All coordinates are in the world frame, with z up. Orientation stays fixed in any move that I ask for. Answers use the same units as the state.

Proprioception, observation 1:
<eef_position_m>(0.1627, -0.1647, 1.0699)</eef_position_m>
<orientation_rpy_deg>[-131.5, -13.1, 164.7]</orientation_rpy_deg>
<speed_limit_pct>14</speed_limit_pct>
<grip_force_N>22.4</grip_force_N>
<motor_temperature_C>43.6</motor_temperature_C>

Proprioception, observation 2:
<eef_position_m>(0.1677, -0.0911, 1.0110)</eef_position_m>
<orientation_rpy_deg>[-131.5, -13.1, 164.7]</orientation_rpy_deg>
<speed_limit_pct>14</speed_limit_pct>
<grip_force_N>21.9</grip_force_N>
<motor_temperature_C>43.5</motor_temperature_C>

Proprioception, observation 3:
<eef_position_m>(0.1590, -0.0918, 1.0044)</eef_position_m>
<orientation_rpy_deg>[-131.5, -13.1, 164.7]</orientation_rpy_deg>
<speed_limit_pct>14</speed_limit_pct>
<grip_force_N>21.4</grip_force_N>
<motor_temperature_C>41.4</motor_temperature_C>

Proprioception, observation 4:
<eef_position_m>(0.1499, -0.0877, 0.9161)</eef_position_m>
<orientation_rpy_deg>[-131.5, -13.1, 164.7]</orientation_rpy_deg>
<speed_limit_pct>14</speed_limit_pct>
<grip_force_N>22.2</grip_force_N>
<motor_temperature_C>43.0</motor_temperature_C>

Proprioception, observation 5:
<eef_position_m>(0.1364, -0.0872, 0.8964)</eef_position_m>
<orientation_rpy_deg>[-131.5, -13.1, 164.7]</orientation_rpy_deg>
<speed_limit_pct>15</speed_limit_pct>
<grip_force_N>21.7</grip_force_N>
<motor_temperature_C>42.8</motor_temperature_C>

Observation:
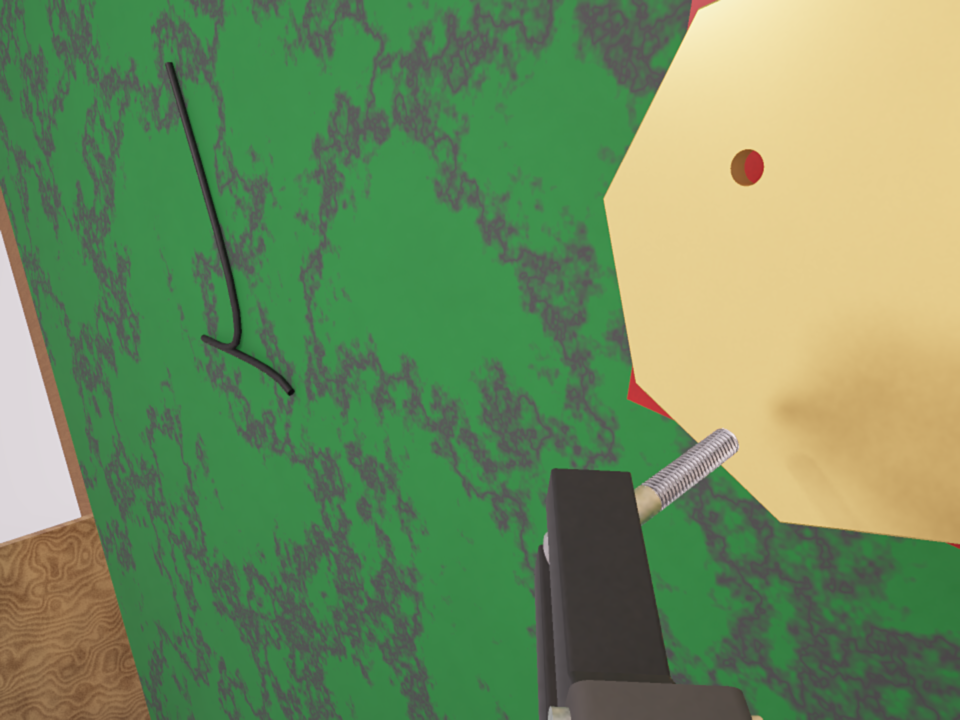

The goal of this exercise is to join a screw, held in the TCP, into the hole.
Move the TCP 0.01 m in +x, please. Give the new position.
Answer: (0.1464, -0.0872, 0.8964)

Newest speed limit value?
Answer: 15%

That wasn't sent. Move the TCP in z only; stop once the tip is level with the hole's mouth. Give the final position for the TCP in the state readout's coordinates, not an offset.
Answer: (0.1364, -0.0872, 0.8863)

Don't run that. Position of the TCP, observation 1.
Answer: (0.1627, -0.1647, 1.0699)
